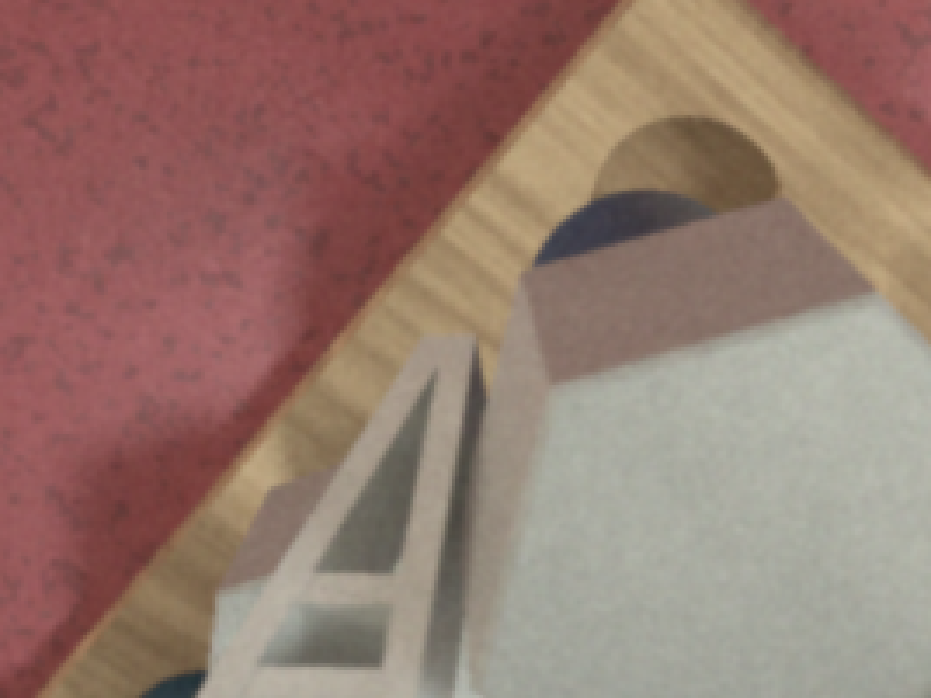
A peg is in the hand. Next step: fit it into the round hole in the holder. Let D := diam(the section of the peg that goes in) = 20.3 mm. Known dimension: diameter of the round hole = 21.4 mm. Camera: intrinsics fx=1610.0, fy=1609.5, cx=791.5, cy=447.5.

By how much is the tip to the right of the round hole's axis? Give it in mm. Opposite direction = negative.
-5.1

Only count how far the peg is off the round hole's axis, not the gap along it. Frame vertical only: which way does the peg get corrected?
Toward the bottom

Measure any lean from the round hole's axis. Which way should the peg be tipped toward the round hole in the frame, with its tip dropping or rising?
rising

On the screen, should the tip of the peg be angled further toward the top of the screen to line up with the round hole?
Yes
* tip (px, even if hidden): (639, 299)
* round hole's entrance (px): (687, 212)
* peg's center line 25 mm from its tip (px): (686, 395)
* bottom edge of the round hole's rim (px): (690, 304)
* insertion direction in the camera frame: [-0.09, -0.40, 0.91]
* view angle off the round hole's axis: 15°
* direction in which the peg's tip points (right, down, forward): [-0.22, -0.37, 0.90]
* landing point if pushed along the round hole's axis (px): (639, 188)
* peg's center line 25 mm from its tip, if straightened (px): (639, 406)
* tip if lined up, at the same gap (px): (699, 327)
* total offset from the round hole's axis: 5.8 mm
